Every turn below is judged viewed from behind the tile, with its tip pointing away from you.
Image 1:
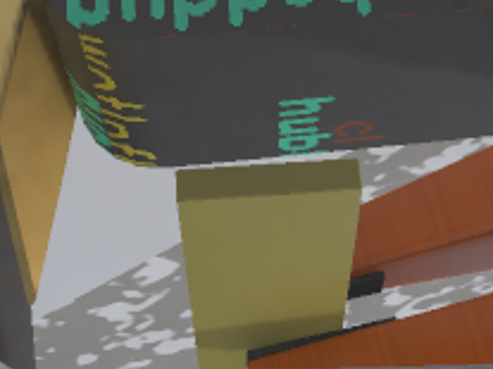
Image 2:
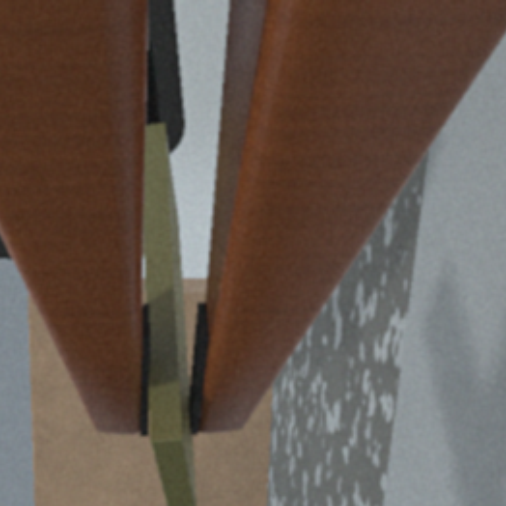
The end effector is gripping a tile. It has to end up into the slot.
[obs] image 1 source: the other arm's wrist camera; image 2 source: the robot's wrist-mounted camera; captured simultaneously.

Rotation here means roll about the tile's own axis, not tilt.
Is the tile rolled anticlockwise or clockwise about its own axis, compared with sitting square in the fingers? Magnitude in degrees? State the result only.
9 degrees anticlockwise
